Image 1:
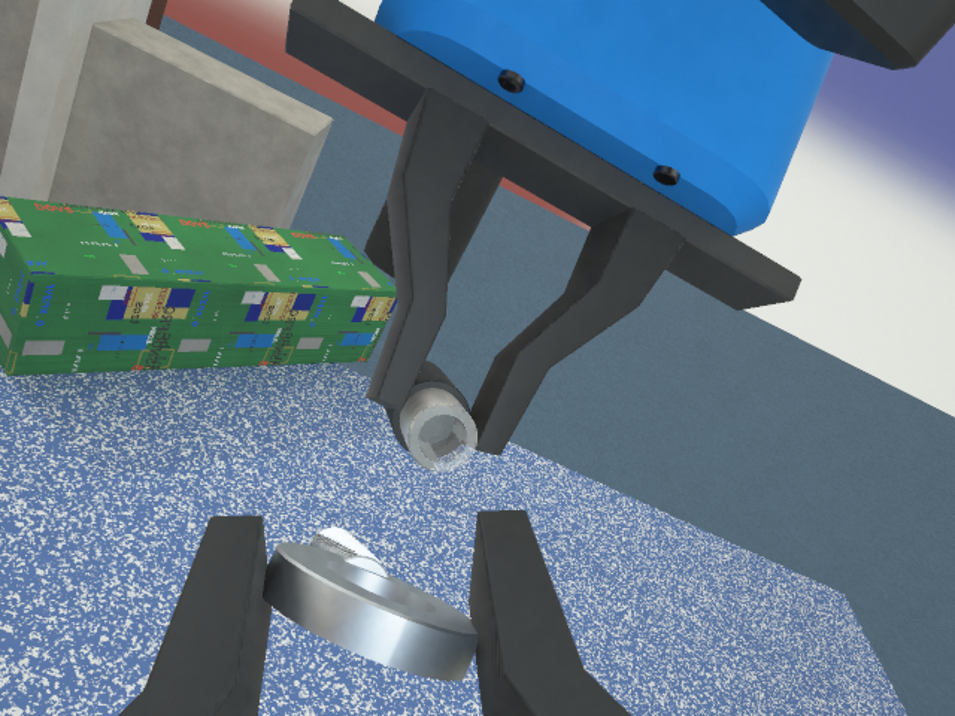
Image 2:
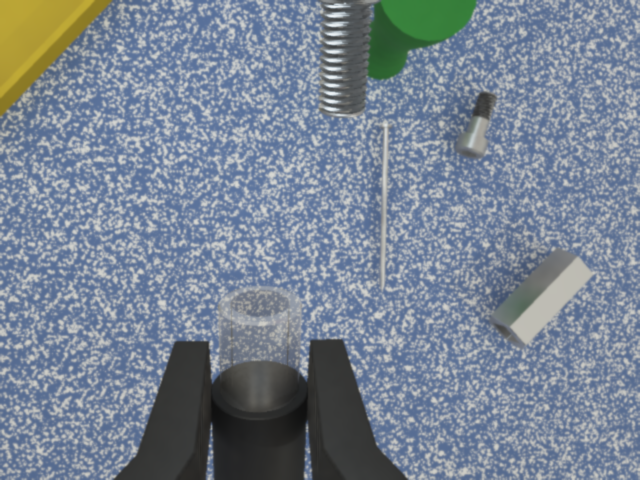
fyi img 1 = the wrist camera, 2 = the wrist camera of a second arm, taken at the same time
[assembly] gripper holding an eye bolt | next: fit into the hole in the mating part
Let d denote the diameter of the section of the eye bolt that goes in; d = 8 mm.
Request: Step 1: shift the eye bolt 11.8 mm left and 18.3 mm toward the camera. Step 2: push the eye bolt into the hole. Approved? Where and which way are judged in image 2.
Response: No. Swing the eye bolt's tail end 13 degrees away from the camera, pivoting on its leading end. Then make that move, and push it straight in.

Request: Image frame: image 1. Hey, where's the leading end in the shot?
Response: (332, 554)

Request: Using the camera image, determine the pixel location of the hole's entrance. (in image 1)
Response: (443, 439)

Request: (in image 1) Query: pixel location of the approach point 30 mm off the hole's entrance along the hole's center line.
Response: (474, 492)

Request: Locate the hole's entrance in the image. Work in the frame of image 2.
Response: (260, 302)

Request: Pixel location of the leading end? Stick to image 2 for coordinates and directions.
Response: (341, 110)

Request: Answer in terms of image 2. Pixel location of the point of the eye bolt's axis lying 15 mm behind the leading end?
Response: (346, 13)

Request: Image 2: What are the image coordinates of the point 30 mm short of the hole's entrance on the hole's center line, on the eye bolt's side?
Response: (261, 97)

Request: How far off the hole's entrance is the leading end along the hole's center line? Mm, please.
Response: 26.6 mm

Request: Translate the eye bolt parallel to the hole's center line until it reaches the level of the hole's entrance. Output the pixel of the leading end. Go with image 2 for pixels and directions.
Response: (333, 258)

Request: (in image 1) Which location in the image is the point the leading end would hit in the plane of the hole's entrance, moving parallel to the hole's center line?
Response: (330, 494)

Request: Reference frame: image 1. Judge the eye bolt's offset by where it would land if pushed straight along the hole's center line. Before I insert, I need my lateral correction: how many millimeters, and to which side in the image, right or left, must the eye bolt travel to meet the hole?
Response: 21.4 mm, right

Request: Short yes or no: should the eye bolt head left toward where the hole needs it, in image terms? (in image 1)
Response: No
